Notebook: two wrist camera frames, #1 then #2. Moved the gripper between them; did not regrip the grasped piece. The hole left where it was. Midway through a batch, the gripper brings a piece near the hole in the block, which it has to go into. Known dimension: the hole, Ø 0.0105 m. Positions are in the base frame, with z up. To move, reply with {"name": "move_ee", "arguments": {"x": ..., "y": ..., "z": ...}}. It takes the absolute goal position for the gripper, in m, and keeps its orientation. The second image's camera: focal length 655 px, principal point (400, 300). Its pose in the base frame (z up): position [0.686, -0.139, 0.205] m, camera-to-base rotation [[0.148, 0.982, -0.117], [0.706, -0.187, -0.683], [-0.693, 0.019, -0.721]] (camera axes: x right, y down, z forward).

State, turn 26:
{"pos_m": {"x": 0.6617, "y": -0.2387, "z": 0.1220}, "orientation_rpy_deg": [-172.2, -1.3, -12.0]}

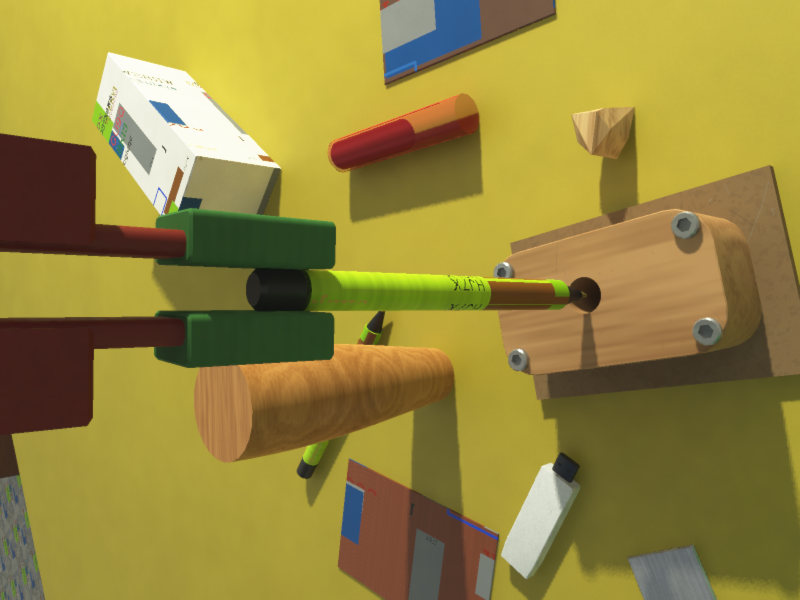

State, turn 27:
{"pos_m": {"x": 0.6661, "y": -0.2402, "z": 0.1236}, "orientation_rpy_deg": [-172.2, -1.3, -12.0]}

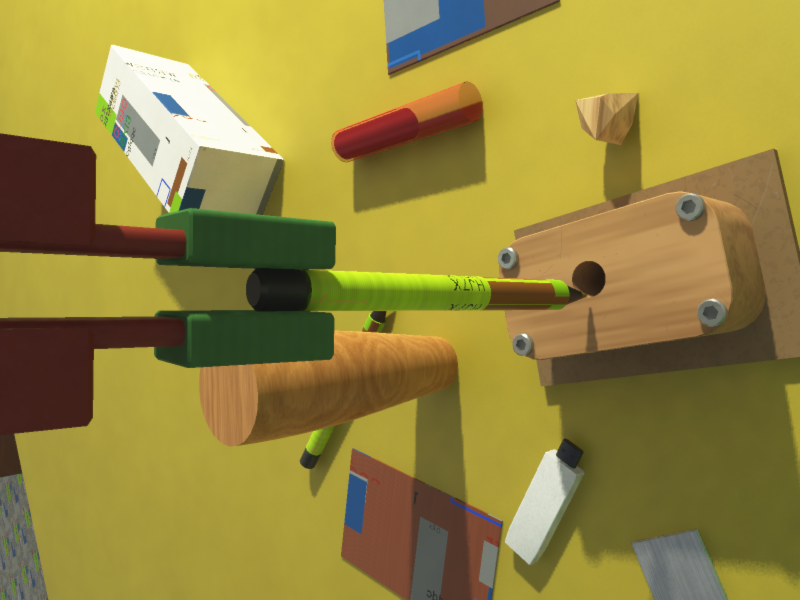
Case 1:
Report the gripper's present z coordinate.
0.1236
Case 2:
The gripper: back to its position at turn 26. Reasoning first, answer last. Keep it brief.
Now at {"x": 0.6661, "y": -0.2402, "z": 0.1236}
Move by {"x": -0.0044, "y": 0.0015, "z": -0.0016}
x: 0.6661 - 0.0044 = 0.6617
y: -0.2402 + 0.0015 = -0.2387
z: 0.1236 - 0.0016 = 0.1220
Answer: {"name": "move_ee", "arguments": {"x": 0.6617, "y": -0.2387, "z": 0.1220}}
